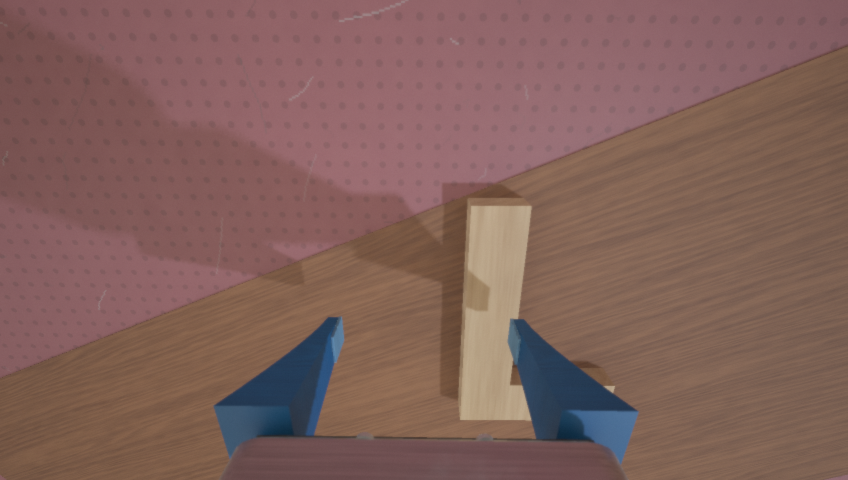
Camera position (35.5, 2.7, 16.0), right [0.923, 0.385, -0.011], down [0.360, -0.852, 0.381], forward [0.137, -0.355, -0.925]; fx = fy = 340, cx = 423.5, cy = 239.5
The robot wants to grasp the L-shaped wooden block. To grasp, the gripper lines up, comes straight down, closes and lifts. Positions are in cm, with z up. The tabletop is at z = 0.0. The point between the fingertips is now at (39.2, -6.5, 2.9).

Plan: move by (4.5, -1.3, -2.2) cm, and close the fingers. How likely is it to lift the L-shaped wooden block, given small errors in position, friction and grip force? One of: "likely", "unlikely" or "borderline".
likely

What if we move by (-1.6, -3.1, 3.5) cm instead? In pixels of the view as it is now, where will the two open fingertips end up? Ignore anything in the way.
(260, 428) and (455, 431)
